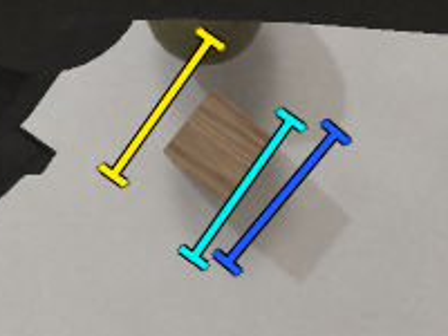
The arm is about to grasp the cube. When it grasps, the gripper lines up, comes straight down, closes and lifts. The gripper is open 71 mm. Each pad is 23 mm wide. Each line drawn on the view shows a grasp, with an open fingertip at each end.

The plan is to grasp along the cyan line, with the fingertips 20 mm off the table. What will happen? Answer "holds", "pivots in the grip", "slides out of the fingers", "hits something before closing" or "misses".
holds
